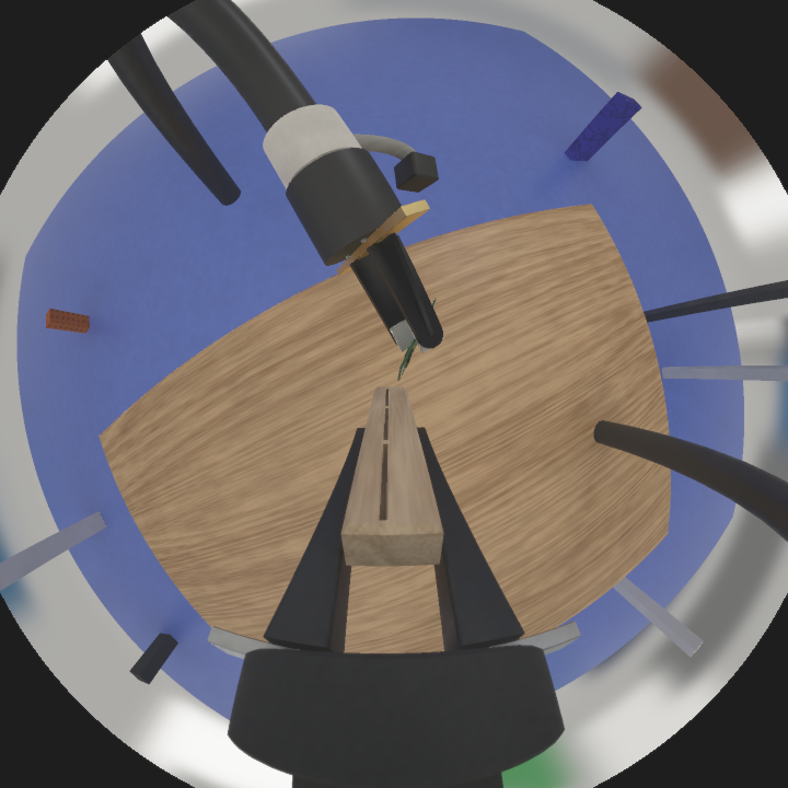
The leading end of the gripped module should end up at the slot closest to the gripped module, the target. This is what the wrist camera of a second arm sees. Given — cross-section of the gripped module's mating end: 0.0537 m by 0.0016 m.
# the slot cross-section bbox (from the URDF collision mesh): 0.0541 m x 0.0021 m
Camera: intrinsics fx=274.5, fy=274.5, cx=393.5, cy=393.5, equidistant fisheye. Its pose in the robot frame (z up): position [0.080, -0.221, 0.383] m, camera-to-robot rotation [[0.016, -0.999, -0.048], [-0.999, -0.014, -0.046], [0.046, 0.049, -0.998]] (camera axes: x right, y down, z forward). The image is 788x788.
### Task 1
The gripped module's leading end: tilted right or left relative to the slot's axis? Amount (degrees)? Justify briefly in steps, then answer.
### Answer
Leading end at (399,375)
20 mm back along its center line: (411,351)
If it were straight, that would be at (399,347)
The difference has a component of 12.4 px right
At about 1.4 px/mm, that's 12.4 / 1.4 = 8.9 mm
Its back end leans asin(8.9 / 20) = 26° that way, so its leading end points left
=> left, 26°
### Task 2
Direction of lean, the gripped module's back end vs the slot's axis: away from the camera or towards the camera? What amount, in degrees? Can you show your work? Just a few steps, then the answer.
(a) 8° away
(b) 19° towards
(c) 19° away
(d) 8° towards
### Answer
If it were straight, the gripped module would be seen about 80° from end-on
It's seen about 99° from end-on
Its back end leans 99 - 80 = 19° away from the camera, so its leading end points towards the camera
=> c
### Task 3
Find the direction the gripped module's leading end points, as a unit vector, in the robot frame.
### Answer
[-0.90, 0.43, 0.12]
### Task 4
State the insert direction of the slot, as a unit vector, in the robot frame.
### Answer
[-0.98, -0.03, -0.19]
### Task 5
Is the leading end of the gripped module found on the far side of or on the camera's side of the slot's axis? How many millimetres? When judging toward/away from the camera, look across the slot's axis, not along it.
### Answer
Can't tell exactly from this view: somewhere between 14.0 mm to the camera's side and 1.0 mm to the far side. A closer look or another angle would help.
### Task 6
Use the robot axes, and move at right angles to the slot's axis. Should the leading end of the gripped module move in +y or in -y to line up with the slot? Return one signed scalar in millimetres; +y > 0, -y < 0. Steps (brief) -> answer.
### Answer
Move right ≈ -8.9 mm, along [0.02, -1.00, 0.04]
Move away from the camera ≈ 9.8 mm, along [0.19, -0.04, -0.98]
y: -8.9 × -1.0 + 9.8 × -0.04 = 8.5 mm
=> 8.5
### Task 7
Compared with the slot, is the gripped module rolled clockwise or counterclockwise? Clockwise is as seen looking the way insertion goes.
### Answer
clockwise
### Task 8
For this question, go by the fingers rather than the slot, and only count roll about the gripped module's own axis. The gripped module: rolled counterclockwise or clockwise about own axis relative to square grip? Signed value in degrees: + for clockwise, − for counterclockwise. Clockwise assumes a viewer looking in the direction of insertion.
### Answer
29
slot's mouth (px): (387,395)
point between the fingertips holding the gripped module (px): (421,345)
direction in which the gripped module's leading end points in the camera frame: [-0.44, 0.89, -0.10]
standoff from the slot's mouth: 17.1 mm
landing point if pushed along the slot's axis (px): (399,399)
